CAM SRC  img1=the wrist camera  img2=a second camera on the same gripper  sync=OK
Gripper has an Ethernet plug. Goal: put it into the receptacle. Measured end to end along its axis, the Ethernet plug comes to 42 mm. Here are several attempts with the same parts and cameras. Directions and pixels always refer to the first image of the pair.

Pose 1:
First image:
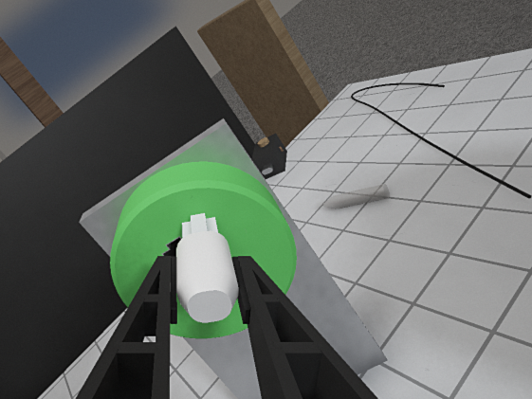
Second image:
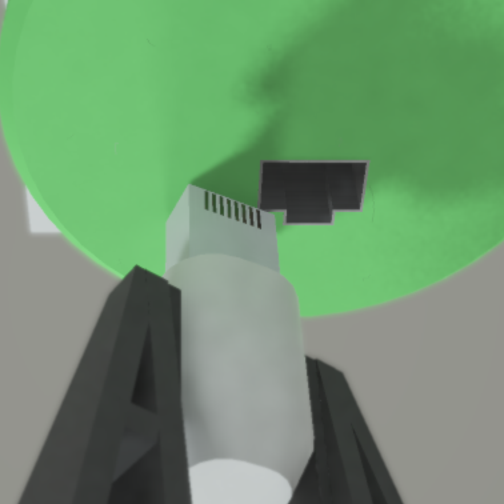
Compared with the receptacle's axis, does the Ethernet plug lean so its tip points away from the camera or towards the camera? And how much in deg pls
0°
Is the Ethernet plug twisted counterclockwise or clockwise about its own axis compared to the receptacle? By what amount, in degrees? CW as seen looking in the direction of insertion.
24° clockwise
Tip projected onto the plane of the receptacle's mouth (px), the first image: (200, 227)

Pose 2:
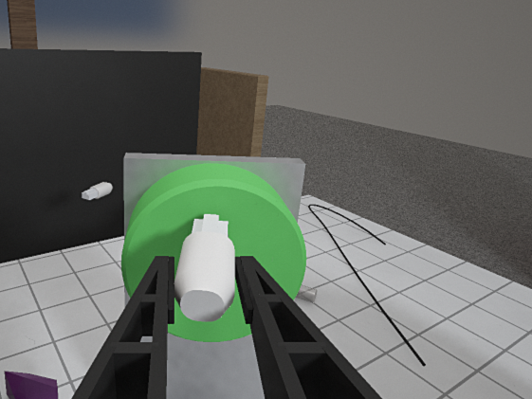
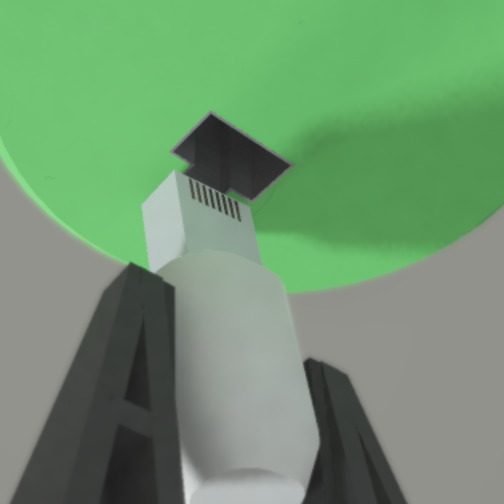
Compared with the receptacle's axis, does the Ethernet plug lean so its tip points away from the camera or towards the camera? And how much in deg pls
2° towards
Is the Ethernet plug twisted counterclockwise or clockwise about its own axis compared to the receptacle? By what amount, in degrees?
1° counterclockwise
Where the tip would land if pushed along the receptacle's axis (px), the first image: (210, 225)

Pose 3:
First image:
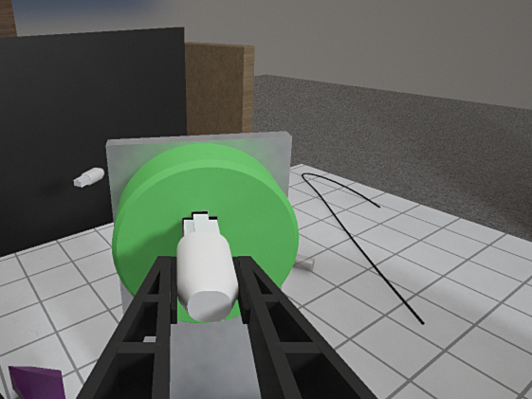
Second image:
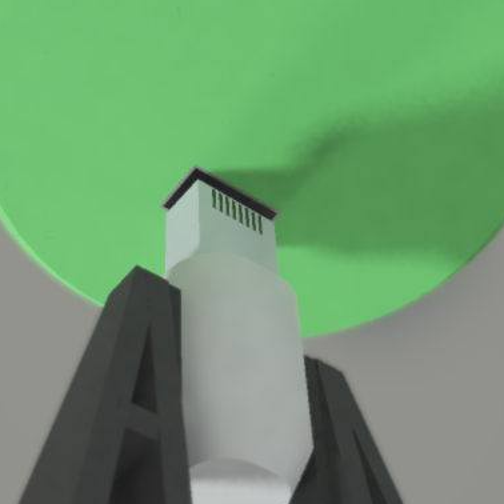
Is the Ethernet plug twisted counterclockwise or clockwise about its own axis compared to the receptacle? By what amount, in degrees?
2° clockwise
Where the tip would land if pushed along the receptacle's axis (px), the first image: (199, 226)

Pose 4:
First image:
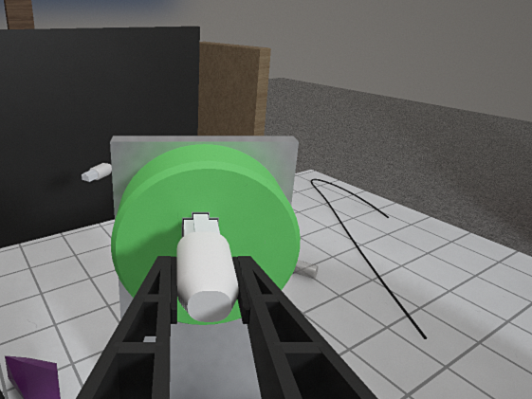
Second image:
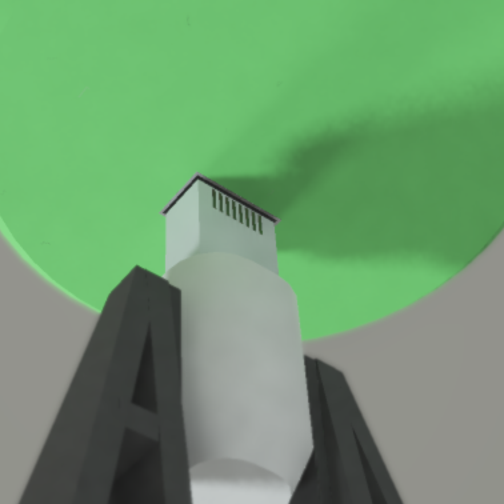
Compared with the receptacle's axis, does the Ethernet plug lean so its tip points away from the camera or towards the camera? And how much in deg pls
0°
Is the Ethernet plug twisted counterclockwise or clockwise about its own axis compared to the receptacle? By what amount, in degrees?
0°
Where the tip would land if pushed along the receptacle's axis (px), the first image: (200, 227)

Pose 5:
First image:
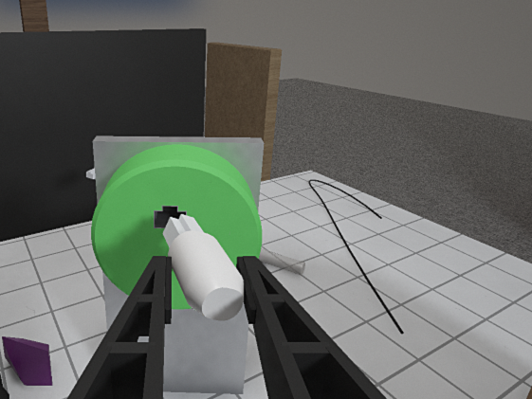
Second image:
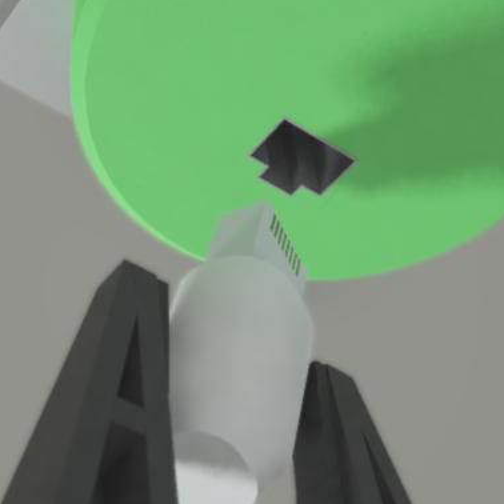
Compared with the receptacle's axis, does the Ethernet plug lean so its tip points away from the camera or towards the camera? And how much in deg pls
2° away
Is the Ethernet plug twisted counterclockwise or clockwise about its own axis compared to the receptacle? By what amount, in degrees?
24° clockwise
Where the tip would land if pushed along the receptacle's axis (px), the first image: (181, 209)
